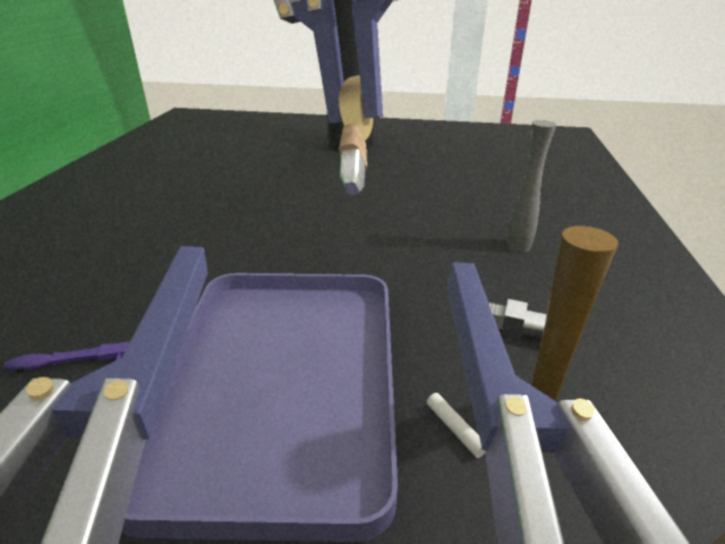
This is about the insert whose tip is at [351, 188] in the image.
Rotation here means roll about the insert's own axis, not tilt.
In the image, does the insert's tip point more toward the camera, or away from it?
Toward

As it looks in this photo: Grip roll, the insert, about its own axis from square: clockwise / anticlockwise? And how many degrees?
0°
